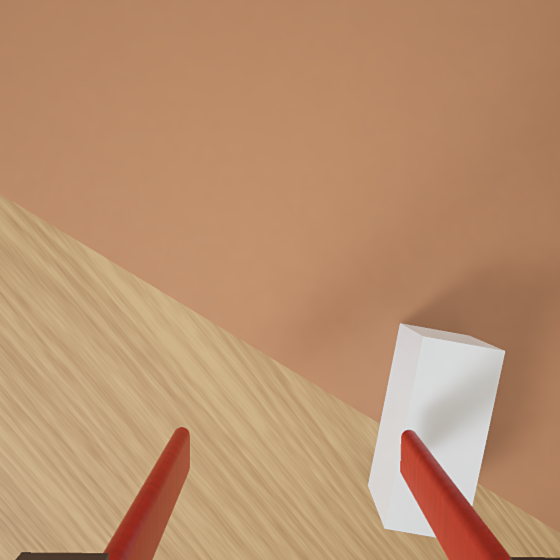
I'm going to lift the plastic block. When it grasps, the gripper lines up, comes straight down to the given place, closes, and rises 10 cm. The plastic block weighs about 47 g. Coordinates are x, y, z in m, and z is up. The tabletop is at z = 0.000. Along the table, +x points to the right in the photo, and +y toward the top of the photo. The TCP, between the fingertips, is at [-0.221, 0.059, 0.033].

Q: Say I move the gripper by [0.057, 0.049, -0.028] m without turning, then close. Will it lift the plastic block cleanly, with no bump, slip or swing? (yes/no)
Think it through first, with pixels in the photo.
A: Open fingertips: [354, 292] and [531, 294]
Their height above the table: 0.006 m
Way in: clear.
Between the pads: nothing. They close 0.005 m to the side of it.
Answer: no

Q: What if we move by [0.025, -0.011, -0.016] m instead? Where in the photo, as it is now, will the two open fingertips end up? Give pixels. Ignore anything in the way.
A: [268, 460] and [455, 462]

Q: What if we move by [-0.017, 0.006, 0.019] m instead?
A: [115, 461] and [358, 464]

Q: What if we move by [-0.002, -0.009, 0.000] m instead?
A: [183, 478] and [392, 480]
